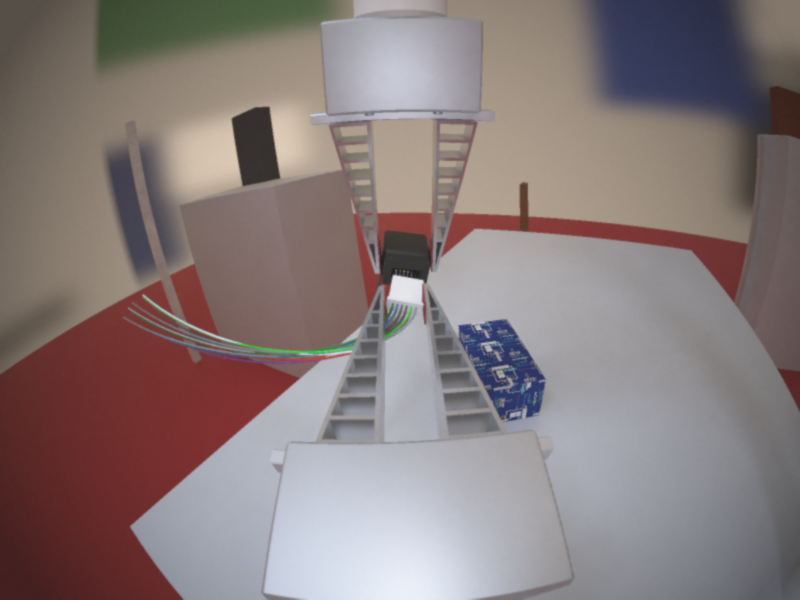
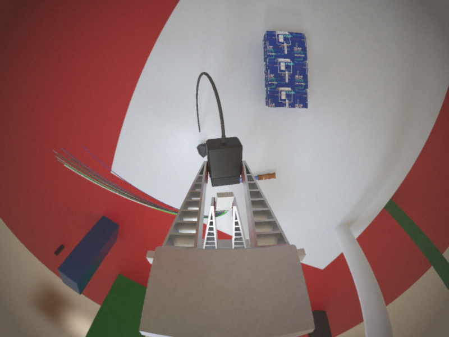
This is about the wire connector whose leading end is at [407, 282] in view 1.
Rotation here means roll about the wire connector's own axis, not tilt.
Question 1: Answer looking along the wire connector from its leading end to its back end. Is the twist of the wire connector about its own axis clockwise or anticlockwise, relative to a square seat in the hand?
anticlockwise
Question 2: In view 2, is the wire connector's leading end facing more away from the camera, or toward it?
toward
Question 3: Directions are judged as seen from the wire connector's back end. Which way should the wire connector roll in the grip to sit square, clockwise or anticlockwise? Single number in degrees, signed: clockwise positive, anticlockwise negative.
-11
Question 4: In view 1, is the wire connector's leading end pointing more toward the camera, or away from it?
away
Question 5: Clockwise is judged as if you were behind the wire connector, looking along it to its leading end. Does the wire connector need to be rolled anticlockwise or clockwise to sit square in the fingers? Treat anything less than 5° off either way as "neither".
anticlockwise
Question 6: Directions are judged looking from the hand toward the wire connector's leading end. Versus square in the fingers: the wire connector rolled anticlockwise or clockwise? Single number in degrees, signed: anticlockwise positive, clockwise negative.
-11
